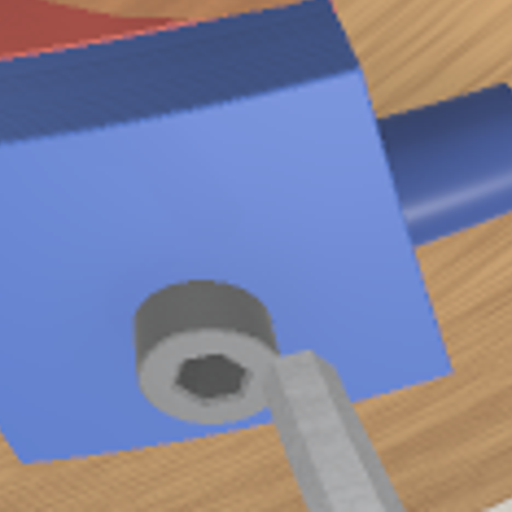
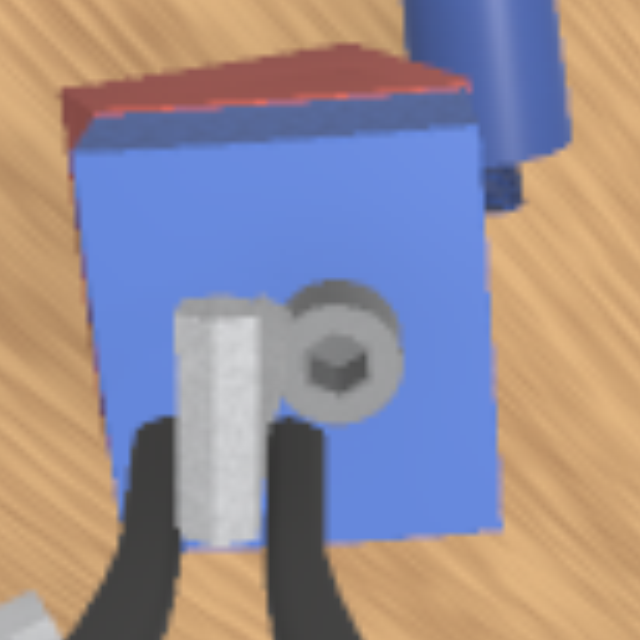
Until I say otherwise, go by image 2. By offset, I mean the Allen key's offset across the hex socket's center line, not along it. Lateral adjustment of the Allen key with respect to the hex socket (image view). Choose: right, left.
Right

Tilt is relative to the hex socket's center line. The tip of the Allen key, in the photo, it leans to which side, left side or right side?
right

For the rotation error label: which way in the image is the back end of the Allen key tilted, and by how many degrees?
Left, 2°

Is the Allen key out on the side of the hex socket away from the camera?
No

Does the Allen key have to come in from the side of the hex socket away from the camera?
No

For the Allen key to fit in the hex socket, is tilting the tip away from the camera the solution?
No
